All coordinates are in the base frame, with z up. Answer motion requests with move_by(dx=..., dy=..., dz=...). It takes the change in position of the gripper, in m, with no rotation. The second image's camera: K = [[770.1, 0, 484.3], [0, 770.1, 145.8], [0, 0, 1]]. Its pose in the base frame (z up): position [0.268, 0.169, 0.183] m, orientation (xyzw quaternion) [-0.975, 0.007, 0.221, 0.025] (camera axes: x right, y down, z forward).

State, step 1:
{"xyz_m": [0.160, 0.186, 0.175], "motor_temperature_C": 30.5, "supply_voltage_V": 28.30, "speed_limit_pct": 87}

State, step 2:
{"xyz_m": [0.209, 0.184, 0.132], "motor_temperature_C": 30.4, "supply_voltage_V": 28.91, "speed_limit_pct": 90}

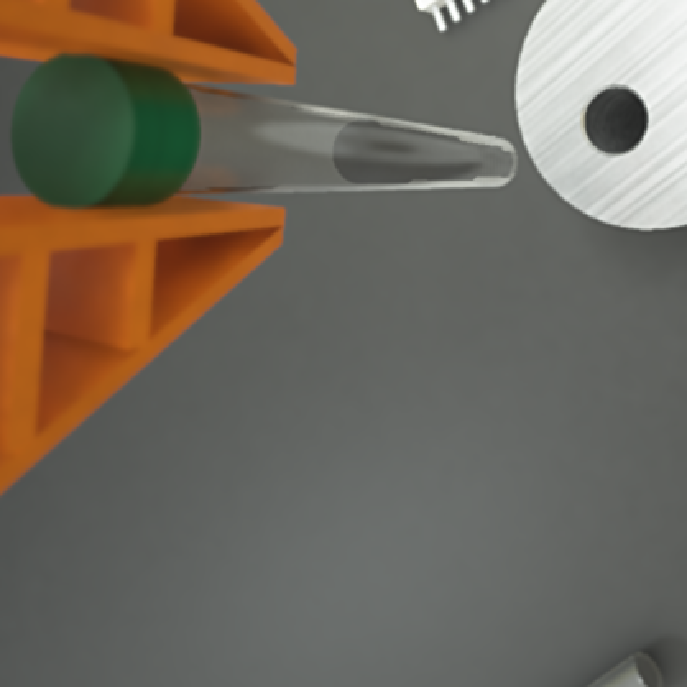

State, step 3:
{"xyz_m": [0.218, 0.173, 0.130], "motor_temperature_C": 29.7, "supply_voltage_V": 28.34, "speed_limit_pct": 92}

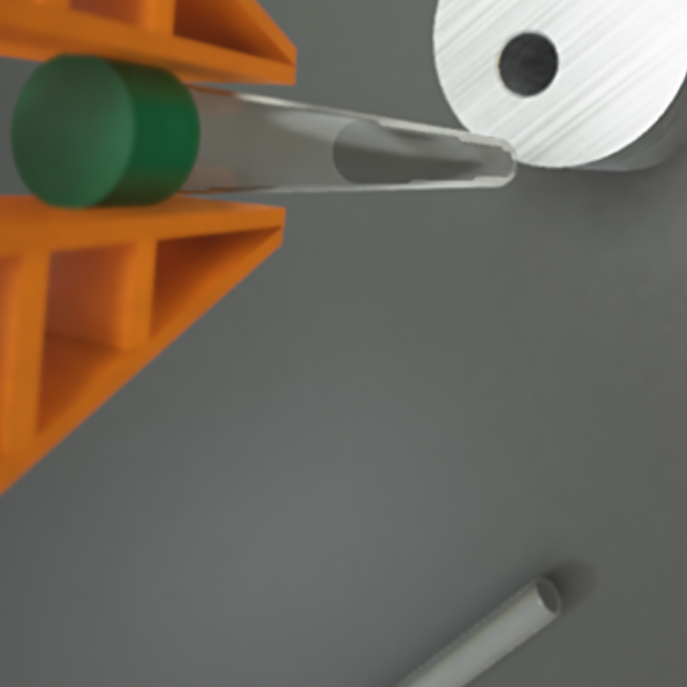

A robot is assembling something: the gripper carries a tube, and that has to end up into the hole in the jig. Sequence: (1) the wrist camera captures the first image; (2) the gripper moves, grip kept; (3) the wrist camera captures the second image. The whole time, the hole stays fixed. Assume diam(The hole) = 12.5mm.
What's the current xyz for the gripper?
[0.218, 0.173, 0.130]

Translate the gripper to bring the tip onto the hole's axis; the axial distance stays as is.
move_by(dx=0.003, dy=0.019, dz=0.000)

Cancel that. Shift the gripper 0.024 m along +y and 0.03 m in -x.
move_by(dx=-0.030, dy=0.024, dz=0.000)
